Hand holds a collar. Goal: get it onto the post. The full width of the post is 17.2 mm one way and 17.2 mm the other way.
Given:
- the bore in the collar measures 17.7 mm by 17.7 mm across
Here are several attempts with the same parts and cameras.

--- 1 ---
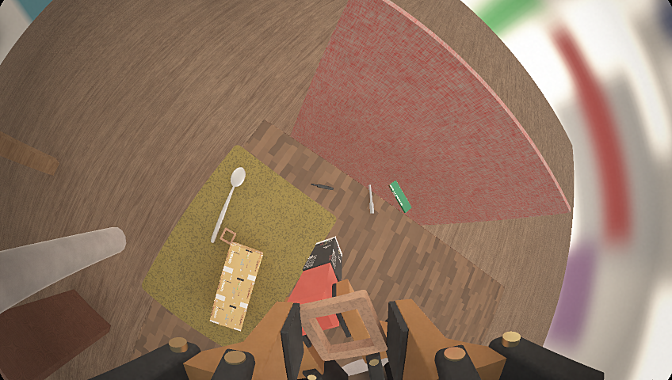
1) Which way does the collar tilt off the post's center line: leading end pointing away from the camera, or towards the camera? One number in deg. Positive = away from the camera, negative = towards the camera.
-10
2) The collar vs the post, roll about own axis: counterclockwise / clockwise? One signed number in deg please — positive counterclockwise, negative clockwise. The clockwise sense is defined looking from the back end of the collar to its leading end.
1
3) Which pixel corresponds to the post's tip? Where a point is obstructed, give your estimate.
(312, 317)

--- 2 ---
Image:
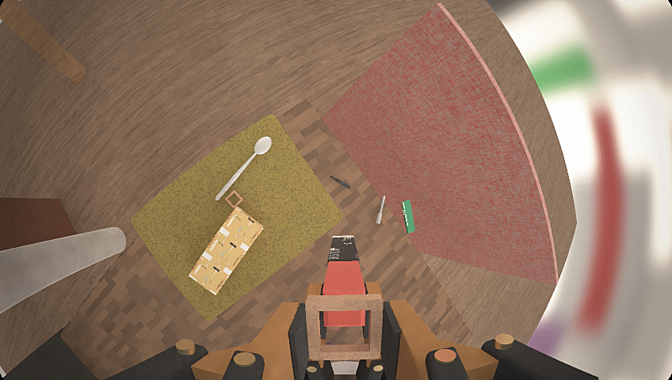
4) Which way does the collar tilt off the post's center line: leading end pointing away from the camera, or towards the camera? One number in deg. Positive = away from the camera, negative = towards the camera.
0
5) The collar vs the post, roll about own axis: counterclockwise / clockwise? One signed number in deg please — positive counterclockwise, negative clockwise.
0
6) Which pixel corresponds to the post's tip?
(344, 311)

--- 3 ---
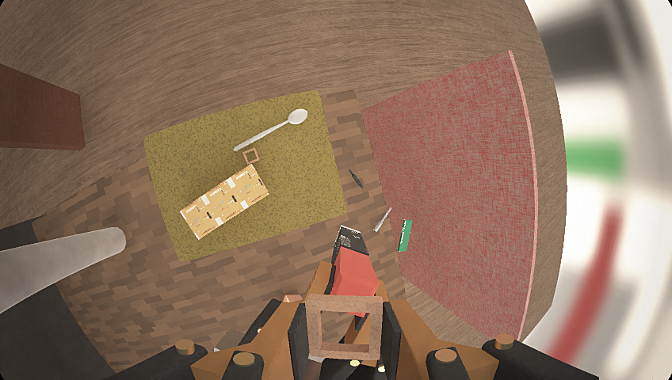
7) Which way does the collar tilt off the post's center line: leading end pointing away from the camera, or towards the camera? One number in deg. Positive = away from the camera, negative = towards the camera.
-2
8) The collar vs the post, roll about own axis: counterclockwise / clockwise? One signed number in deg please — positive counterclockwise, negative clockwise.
21
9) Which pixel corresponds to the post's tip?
(352, 297)

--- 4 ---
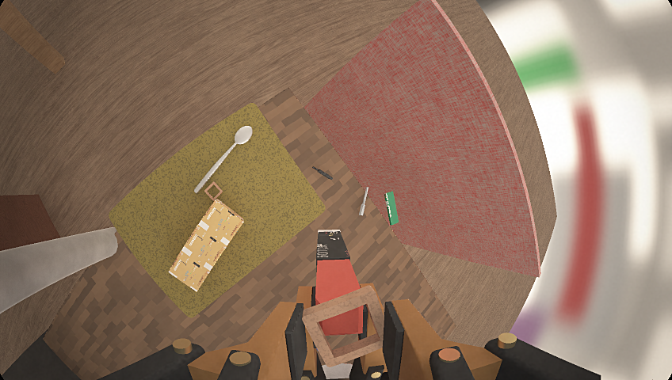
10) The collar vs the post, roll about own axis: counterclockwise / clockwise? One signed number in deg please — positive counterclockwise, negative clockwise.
18
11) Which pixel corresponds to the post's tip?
(340, 319)

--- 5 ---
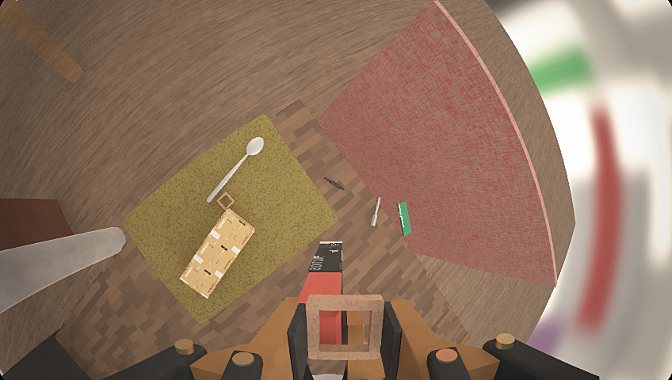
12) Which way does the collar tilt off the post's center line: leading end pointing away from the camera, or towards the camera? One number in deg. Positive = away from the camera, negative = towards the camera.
0
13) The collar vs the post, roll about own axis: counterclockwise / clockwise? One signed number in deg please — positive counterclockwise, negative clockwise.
-2
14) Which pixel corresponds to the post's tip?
(317, 332)
